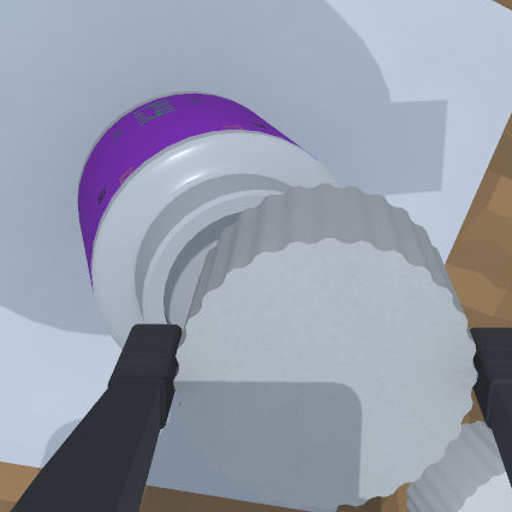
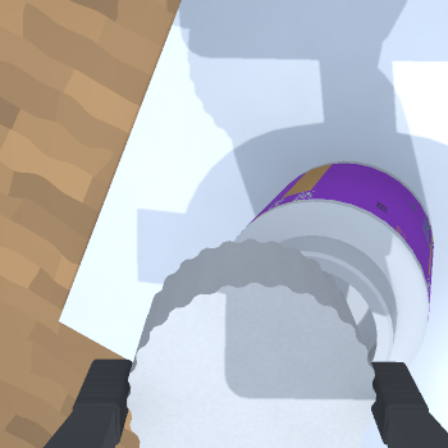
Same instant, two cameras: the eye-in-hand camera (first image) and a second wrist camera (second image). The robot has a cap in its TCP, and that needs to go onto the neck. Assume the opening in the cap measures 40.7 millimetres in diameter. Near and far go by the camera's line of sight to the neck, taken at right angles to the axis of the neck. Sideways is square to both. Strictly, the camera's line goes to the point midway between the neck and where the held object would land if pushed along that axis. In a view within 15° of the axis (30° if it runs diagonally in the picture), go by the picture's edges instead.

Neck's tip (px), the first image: [252, 293]
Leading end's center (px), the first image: [324, 303]
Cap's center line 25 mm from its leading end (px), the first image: [327, 374]
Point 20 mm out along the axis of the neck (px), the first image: [282, 339]
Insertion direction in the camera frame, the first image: [-0.38, -0.22, 0.90]
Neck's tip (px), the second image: [306, 333]
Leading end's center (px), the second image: [249, 337]
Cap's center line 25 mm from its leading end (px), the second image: [253, 394]
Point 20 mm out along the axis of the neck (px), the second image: [287, 376]
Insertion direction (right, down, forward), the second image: [0.21, -0.27, 0.94]
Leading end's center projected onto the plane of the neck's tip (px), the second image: [258, 324]
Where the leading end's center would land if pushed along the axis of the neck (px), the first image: [312, 289]
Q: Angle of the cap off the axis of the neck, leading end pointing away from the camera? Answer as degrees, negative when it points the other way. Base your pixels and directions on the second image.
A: 8.8
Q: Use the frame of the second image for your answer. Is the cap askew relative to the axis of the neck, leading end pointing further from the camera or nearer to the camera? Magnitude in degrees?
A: Further, 8.8°
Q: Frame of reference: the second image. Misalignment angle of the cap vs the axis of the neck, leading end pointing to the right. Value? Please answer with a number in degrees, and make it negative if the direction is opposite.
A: -15.1
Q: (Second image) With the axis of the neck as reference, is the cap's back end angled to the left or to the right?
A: Right
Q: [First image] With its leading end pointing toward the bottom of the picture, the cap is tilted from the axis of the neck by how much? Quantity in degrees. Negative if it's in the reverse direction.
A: -1.1
